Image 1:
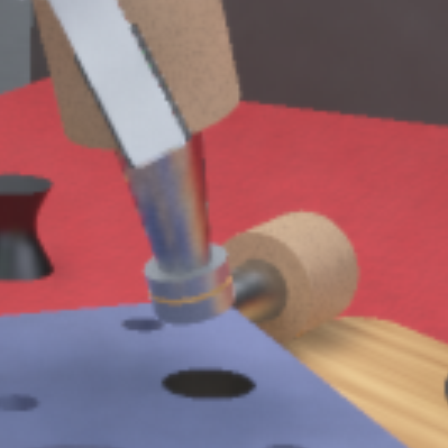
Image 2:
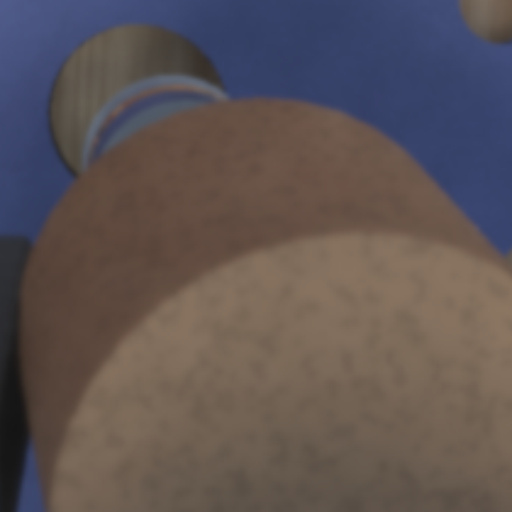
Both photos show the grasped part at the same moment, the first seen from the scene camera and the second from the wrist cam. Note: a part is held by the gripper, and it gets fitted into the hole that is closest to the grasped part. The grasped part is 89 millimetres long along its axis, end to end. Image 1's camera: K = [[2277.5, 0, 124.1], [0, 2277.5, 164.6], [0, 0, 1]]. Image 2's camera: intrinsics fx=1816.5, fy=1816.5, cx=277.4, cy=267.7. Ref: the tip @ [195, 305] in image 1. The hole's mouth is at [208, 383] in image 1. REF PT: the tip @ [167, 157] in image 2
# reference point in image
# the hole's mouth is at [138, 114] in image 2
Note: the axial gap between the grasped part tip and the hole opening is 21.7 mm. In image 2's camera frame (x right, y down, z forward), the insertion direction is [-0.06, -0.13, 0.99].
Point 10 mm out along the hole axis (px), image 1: [209, 346]
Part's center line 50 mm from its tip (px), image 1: [153, 121]
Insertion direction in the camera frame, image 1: [-0.02, 0.97, 0.24]
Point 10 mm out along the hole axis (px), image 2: [137, 118]
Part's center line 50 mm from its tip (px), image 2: [243, 311]
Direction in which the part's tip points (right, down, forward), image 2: [-0.20, -0.35, 0.92]
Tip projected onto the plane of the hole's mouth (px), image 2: [167, 145]
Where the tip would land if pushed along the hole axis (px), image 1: [193, 388]

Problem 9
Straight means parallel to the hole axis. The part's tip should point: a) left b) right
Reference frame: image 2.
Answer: b

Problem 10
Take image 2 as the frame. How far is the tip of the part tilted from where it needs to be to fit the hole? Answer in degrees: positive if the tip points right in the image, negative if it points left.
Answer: -8°

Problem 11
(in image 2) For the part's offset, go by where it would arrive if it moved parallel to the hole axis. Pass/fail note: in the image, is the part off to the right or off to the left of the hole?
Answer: Off to the right

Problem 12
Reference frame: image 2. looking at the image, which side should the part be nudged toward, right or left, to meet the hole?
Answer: left

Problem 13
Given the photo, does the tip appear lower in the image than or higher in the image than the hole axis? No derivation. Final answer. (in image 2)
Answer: Lower

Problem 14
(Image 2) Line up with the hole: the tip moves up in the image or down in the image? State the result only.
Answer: Up

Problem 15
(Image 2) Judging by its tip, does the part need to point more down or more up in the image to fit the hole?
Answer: down

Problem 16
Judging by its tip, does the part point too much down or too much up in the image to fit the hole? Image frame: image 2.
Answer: up

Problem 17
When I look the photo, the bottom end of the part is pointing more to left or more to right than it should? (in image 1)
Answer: right

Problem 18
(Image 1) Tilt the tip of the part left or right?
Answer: Left

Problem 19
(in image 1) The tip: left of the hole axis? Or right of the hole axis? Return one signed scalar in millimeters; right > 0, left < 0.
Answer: -3.8

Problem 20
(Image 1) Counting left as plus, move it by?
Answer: -3.8 mm
